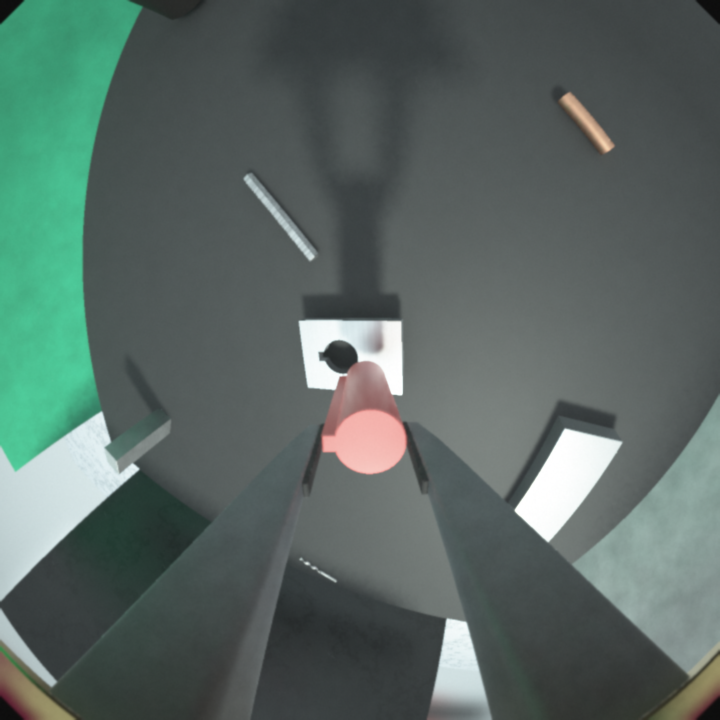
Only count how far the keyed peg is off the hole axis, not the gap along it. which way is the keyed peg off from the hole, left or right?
right
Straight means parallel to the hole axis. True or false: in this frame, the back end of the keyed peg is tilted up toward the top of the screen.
True
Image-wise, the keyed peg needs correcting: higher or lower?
Higher
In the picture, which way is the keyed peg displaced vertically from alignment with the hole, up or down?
Down
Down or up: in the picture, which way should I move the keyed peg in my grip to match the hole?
up
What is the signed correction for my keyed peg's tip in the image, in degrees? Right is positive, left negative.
15.4°
